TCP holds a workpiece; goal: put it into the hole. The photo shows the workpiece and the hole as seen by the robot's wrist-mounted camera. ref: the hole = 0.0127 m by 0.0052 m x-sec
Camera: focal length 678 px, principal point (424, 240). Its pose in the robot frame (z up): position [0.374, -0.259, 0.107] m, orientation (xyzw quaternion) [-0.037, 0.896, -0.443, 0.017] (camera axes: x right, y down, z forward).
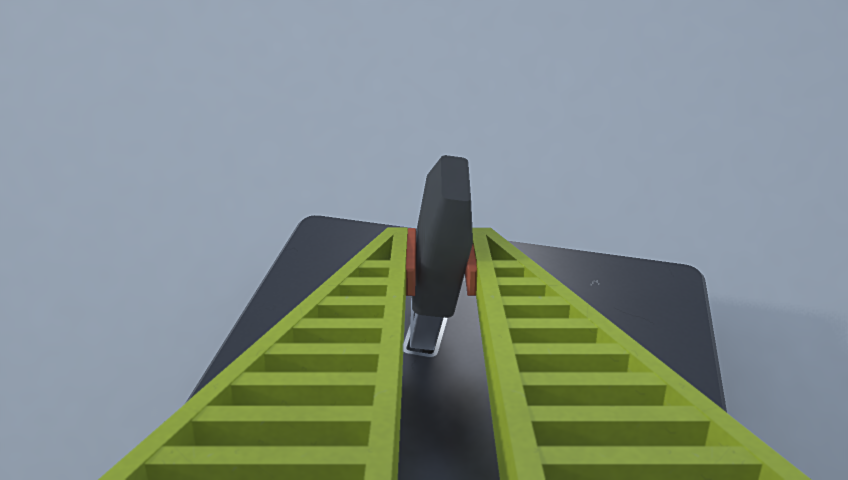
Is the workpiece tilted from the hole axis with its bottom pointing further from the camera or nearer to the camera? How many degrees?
further, 3°
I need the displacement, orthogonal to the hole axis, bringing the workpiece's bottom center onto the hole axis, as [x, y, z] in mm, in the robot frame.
[-0.8, 0.0, 0.0]
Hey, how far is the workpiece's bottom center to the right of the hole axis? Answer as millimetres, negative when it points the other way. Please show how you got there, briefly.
Bottom at (422, 325), hole at (426, 328)
Gap along the axis ≈ 0.8 mm
Pushed straight in, it lands at (422, 328)
Its miss has a component of 4.5 px to the left
Scale that way ≈ 5.32 px/mm
Offset = 4.5 / 5.32 = 0.8 mm
Answer: -0.8
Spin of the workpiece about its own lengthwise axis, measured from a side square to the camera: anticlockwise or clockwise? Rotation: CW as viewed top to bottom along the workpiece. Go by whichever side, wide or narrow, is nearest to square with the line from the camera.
anticlockwise
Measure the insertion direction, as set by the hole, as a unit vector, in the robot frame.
[0.00, 0.00, -1.00]
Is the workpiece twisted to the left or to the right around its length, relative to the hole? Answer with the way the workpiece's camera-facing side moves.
right
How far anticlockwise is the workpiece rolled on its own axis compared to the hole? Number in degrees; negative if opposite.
12
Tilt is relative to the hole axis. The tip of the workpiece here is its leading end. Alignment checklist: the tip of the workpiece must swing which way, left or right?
right
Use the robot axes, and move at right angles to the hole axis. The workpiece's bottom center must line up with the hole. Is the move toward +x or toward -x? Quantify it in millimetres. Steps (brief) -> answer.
Move to the right ≈ 0.8 mm, along [-1.00, -0.08, 0.00]
Move further from the camera ≈ 0.0 mm, along [0.08, -1.00, 0.00]
x: 0.8 × -1.0 + 0.0 × 0.08 = -0.8 mm
Answer: -x, 0.8 mm
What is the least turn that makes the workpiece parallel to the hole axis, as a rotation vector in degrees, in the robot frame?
[3, 9, 0]
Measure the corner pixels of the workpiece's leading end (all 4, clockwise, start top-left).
(411, 300), (433, 303), (434, 351), (409, 348)
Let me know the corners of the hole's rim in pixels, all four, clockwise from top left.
(420, 303), (446, 307), (433, 354), (405, 350)
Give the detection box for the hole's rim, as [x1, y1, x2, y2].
[405, 303, 446, 354]
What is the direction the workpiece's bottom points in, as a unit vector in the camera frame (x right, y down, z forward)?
[-0.15, 0.75, 0.65]
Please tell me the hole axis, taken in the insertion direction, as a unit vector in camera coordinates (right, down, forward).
[0.00, 0.79, 0.61]
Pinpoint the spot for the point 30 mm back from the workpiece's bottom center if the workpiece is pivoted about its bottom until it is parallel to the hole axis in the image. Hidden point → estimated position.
(422, 190)
